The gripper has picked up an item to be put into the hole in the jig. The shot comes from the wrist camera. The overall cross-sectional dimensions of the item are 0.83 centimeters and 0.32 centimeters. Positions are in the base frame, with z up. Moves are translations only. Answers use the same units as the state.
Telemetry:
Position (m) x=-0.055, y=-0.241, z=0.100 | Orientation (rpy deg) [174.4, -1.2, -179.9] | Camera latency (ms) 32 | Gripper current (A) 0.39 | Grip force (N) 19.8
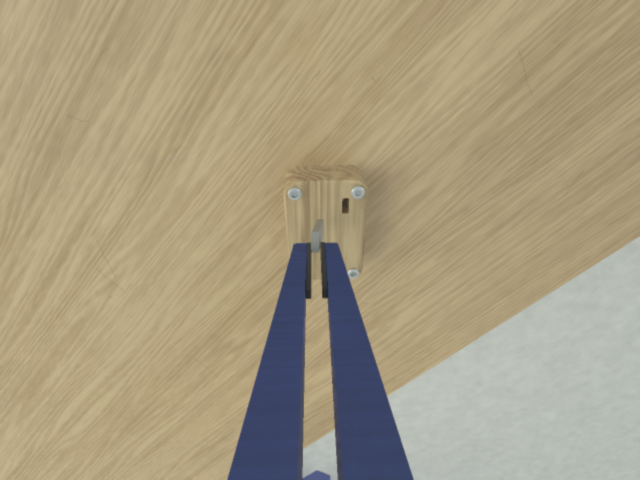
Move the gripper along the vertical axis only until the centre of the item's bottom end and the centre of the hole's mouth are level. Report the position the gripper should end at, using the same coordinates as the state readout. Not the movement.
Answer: x=-0.055, y=-0.241, z=0.092
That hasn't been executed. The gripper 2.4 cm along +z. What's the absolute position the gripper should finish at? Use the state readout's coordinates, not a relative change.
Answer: x=-0.055, y=-0.241, z=0.124
